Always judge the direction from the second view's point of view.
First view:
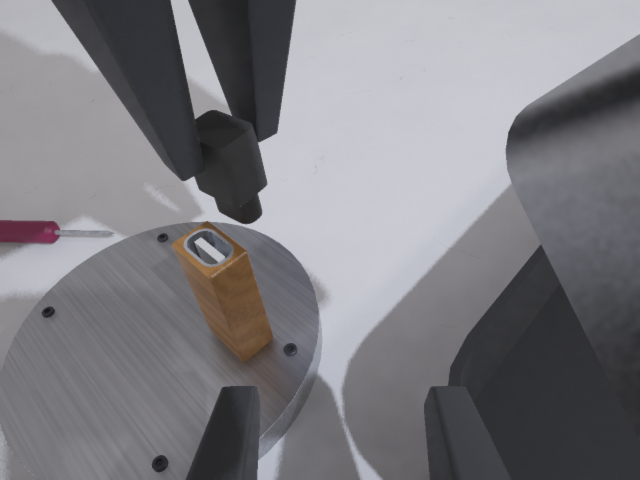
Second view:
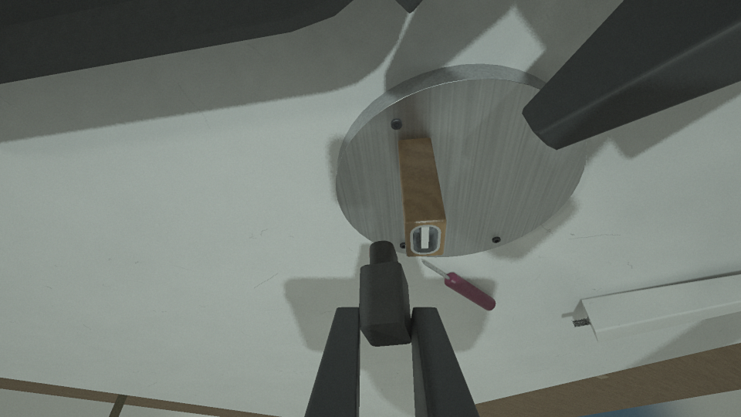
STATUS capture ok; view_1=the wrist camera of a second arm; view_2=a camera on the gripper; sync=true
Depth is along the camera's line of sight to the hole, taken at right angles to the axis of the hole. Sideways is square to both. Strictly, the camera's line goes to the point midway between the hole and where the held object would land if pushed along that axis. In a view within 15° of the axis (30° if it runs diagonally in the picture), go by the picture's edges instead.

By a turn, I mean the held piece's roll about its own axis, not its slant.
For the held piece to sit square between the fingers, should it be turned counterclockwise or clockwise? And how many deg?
14° clockwise
